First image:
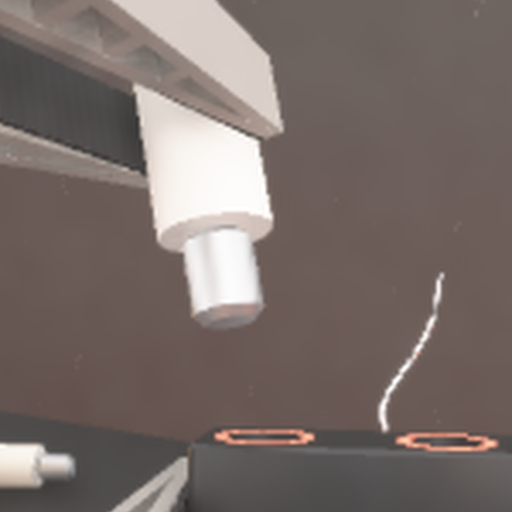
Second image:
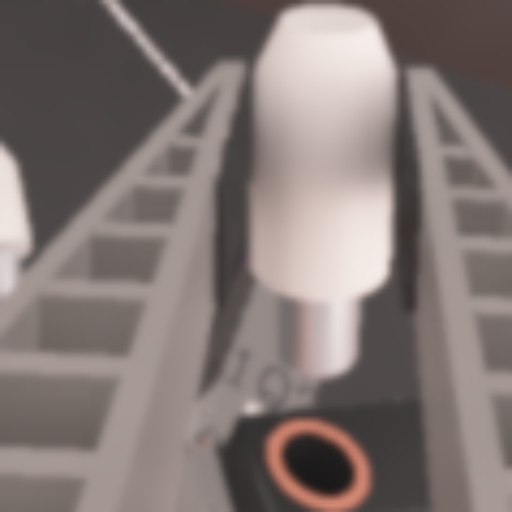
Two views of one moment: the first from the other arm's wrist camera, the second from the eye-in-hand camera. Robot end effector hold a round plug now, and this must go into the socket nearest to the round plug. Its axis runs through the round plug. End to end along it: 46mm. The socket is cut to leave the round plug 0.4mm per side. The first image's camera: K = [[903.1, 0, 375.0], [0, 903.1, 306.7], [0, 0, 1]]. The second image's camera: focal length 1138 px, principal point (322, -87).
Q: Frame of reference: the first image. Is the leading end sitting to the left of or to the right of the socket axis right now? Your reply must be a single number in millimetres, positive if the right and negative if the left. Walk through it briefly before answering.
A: Leading end at (230, 322), socket at (265, 436)
Gap along the axis ≈ 16.4 mm
Pushed straight in, it lands at (227, 433)
Its miss has a component of 37.3 px to the left
Scale that way ≈ 6.9 px/mm
Offset = 37.3 / 6.9 = 5.4 mm
Final answer: -5.4
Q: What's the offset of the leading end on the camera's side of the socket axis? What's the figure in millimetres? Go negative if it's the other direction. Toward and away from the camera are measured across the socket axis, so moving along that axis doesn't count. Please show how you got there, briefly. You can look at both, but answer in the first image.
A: The first image: leading end at (230, 322), socket at (265, 436)
The second image: leading end at (316, 361), socket at (318, 463)
Let g be the gap along the axis, d the offset away from the first image's camera, and s the offset to the right in the first image
s ≈ -5.4 mm
In the first image it looks 16.6 mm out along the axis: 0.99 g + 0.15 d = 16.6
In the second image it looks -5.5 mm across the axis (right is positive): -0.77 d + 0.64 s = -5.5
Solving: g = 16.4 mm, d = 2.7 mm
Final answer: -2.7
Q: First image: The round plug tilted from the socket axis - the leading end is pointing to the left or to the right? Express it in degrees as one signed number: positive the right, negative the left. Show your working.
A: Leading end at (230, 322)
30 mm back along its center line: (199, 136)
If it were straight, that would be at (236, 118)
The difference has a component of 37.8 px to the left
At about 6.72 px/mm, that's 37.8 / 6.72 = 5.6 mm
Its back end leans asin(5.6 / 30) = 11° that way, so its leading end points to the right
Final answer: 11
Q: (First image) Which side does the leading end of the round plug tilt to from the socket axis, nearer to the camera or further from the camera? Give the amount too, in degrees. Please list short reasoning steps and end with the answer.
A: If it were straight, the round plug would be seen about 89° from end-on
It's seen about 104° from end-on
Its back end leans 104 - 89 = 15° further from the camera, so its leading end points nearer to the camera
Final answer: Nearer, 15°
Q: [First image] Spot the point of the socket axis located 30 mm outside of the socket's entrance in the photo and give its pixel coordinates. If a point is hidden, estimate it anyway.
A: (270, 230)
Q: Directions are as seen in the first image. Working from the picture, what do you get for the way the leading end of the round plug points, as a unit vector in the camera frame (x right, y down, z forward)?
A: [0.20, 0.95, -0.23]
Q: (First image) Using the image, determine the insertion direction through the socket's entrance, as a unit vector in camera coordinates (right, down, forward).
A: [-0.03, 1.00, 0.00]
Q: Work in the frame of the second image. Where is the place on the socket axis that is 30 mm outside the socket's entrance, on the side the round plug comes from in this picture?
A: (396, 288)
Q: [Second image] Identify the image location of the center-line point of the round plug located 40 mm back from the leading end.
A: (325, 68)
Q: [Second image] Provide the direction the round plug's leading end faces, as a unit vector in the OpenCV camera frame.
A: [-0.03, 0.98, 0.22]
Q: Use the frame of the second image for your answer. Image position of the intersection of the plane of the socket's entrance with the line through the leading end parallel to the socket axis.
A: (276, 456)
